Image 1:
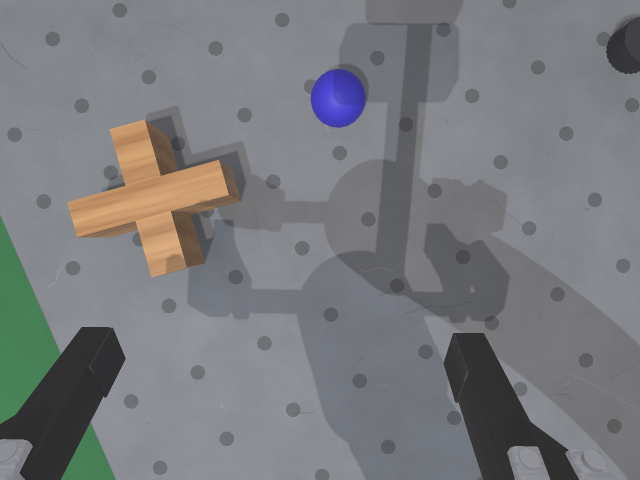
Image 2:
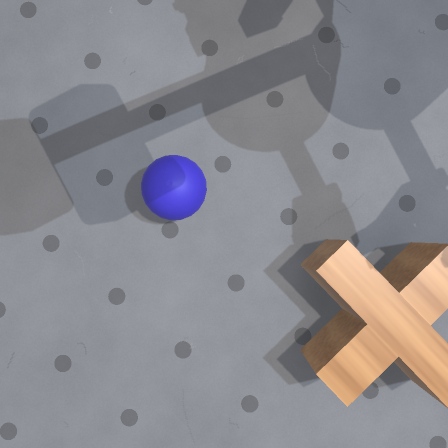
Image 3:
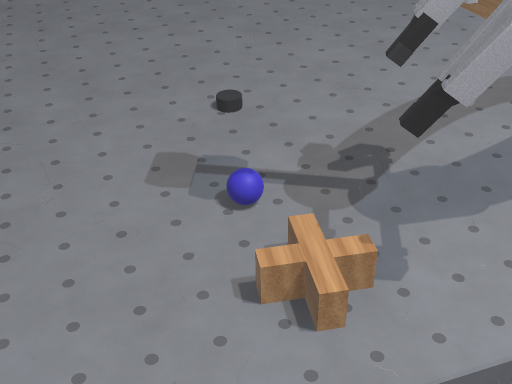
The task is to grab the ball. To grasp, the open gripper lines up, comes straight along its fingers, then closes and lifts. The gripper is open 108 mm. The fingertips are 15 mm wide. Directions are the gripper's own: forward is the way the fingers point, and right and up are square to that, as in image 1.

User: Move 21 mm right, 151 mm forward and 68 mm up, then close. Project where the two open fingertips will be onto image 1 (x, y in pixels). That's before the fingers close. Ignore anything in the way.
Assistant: (241, 42) and (438, 46)

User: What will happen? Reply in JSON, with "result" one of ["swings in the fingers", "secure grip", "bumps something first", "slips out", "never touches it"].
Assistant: {"result": "never touches it"}

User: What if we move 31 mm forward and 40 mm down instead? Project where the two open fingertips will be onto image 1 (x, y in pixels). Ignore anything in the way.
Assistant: (172, 348) and (411, 351)

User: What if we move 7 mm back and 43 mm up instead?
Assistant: (60, 251) and (490, 258)

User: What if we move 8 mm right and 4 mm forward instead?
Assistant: (149, 334) and (468, 339)

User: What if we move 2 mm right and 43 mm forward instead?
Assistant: (168, 262) and (426, 267)

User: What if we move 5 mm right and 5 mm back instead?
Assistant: (129, 356) and (468, 361)

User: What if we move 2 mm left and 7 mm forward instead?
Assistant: (123, 327) and (437, 332)

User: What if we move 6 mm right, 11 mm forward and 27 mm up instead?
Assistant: (129, 256) and (473, 262)

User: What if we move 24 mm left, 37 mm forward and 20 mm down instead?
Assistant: (112, 305) and (360, 309)
